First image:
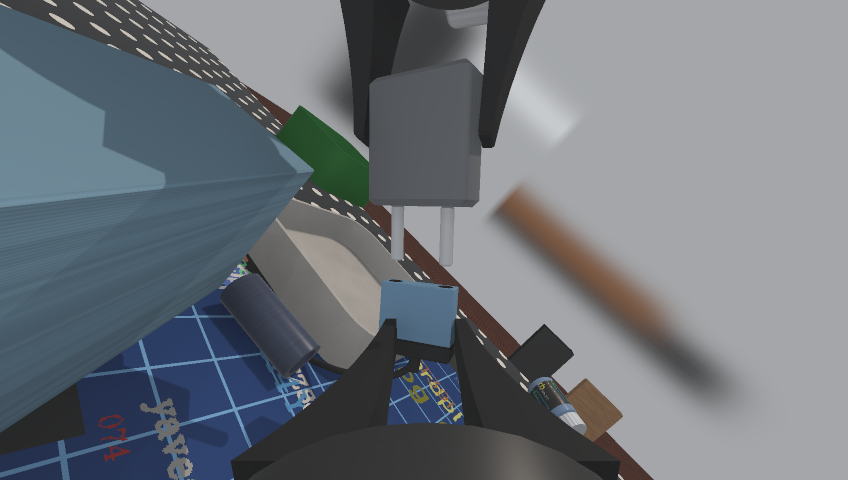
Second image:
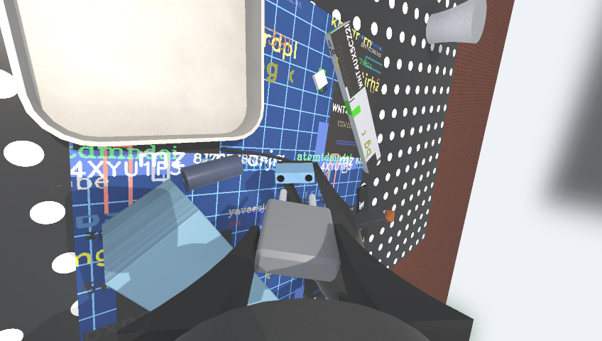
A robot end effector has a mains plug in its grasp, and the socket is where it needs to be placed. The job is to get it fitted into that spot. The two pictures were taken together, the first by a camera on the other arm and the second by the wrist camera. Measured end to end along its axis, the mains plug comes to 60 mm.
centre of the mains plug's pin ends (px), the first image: (420, 262)
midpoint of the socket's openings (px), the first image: (420, 283)
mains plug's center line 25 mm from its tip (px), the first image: (422, 187)
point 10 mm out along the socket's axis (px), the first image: (422, 256)
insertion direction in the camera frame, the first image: [-0.07, 1.00, 0.04]
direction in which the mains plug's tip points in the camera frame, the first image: [-0.03, 0.99, 0.10]
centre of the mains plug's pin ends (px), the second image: (298, 193)
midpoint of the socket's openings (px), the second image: (294, 178)
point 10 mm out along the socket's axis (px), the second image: (294, 184)
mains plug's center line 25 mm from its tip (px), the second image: (297, 217)
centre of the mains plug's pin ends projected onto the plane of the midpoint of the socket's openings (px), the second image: (297, 188)
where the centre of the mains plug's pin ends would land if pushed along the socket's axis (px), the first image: (418, 287)

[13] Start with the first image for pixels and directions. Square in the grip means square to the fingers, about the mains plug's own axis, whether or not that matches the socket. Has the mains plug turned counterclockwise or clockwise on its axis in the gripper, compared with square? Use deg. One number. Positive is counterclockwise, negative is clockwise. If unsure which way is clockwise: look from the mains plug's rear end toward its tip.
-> -12

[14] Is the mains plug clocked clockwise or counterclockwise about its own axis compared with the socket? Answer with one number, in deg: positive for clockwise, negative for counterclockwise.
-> 12

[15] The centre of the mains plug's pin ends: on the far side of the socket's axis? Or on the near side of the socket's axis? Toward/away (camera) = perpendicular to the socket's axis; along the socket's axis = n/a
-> near side

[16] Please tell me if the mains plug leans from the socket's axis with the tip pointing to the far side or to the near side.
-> far side

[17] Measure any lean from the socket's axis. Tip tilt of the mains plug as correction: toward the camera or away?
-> As correction, the tip should be tilted 4° toward the camera.

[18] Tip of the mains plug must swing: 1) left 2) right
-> 1

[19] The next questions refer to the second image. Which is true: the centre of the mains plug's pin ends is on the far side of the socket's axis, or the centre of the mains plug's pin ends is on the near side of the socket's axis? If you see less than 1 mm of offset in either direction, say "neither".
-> far side
